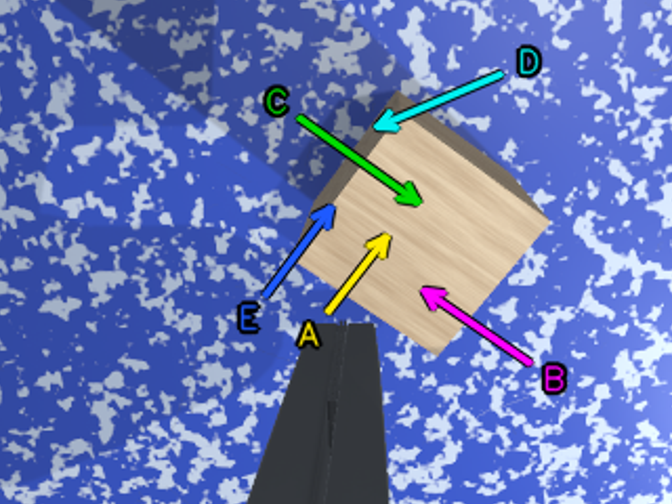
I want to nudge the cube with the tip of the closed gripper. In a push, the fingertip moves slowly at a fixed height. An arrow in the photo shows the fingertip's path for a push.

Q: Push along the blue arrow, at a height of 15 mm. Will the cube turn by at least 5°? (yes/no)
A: yes

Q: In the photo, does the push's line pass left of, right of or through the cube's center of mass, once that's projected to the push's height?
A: Left of it
